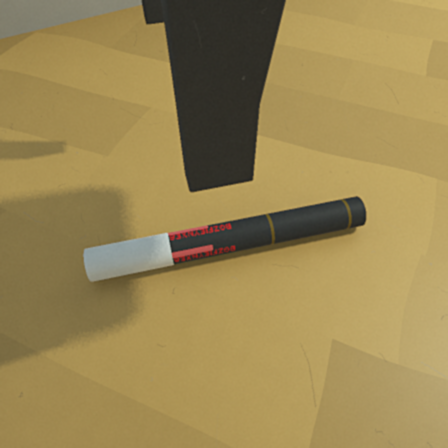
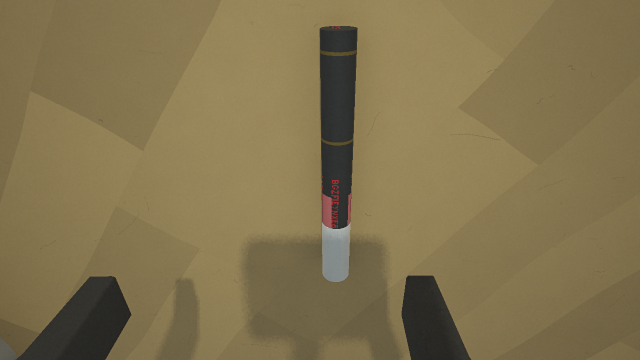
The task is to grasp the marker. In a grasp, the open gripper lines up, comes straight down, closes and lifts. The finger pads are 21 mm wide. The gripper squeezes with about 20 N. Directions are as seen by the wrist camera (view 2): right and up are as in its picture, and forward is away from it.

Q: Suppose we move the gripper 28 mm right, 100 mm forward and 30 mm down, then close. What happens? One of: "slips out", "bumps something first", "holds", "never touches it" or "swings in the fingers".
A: never touches it

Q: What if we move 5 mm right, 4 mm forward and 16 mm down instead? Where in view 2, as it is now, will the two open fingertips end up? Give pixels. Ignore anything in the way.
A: (144, 334) and (415, 334)
